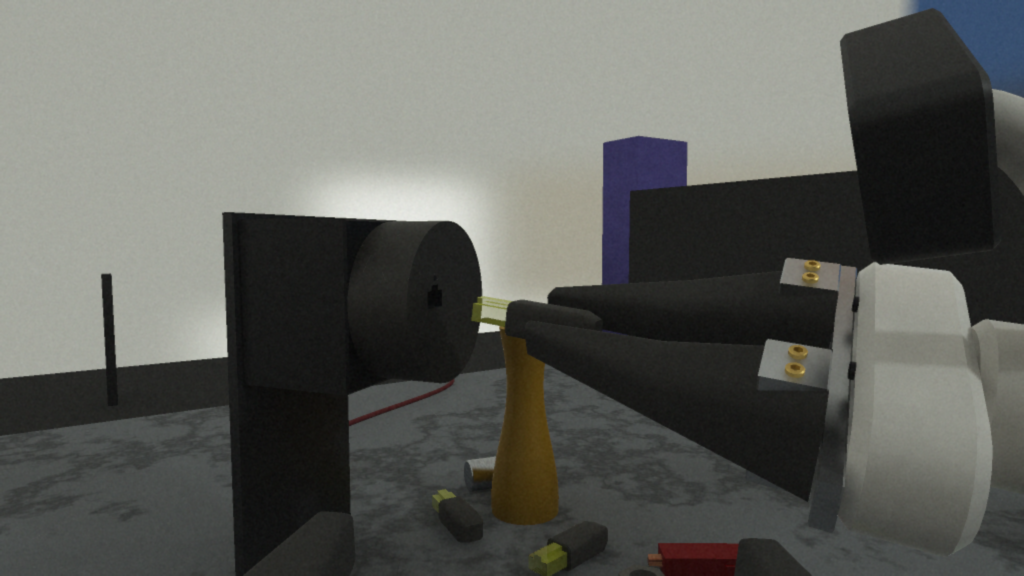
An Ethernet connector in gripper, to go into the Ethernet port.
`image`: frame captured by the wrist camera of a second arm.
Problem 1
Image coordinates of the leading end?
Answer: [479, 310]

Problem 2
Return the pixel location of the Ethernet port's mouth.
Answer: [434, 299]

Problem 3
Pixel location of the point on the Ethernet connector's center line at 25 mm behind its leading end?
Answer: [537, 321]

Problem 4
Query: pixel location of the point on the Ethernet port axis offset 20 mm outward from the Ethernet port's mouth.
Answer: [480, 300]

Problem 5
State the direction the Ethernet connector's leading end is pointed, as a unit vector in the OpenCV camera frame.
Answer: [-0.89, -0.15, 0.42]

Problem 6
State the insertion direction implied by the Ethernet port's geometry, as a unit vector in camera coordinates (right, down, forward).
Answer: [-0.93, -0.03, 0.37]

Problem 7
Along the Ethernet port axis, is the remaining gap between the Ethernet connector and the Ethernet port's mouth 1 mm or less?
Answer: no

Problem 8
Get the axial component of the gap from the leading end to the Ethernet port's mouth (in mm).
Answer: 18.8 mm

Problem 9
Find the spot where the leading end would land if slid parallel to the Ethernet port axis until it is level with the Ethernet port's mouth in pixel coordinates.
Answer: [436, 308]

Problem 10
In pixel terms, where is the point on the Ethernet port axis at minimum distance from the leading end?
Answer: [477, 300]

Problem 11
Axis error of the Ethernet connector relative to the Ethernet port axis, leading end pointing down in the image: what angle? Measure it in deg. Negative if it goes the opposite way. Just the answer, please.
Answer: -7

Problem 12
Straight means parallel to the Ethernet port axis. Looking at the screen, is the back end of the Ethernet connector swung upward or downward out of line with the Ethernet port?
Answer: downward

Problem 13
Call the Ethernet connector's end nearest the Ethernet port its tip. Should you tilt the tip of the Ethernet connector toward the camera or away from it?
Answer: toward

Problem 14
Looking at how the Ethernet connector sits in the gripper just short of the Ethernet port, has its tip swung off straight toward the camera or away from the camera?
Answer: Its tip has swung 3° away from the camera.

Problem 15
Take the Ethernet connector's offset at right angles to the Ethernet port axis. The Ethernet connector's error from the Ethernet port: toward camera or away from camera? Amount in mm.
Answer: Away from camera, 1.6 mm.
